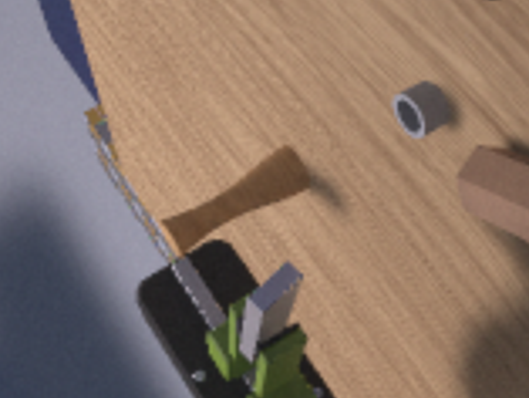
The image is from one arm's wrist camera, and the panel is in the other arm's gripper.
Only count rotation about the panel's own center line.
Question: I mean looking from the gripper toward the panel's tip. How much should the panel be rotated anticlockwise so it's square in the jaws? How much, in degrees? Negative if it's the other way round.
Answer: 12
